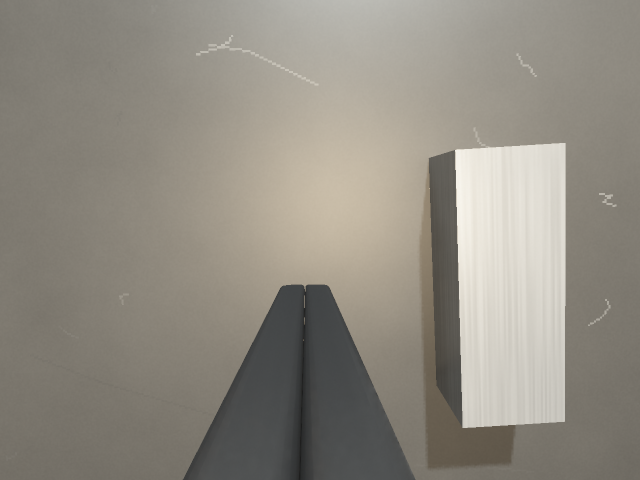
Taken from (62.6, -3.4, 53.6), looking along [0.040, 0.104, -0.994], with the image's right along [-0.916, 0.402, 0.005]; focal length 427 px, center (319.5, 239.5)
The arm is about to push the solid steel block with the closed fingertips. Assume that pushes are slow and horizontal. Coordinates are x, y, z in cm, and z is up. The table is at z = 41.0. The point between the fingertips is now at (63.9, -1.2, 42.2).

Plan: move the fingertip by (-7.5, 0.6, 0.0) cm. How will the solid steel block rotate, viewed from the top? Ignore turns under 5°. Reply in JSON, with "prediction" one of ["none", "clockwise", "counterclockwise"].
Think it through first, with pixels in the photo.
The push goes from (305, 289) to (571, 196).
In the photo, it goes mostly right.
The center of mass is at (492, 280).
The push's line passes above the center of mass.
Pushing right, above the center of mass, turns it clockwise.
Answer: {"prediction": "clockwise"}
